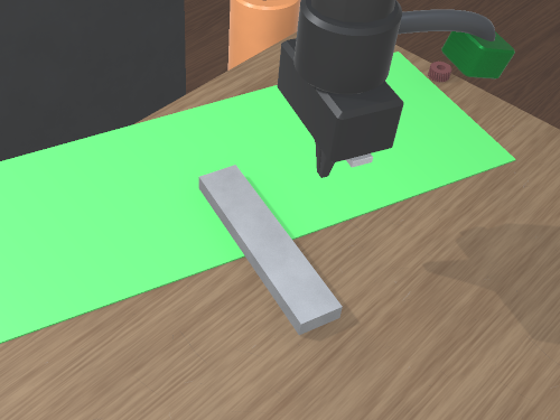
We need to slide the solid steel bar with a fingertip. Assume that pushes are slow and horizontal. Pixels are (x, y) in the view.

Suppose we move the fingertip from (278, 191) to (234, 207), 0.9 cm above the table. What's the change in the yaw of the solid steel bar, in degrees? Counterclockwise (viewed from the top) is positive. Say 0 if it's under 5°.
15
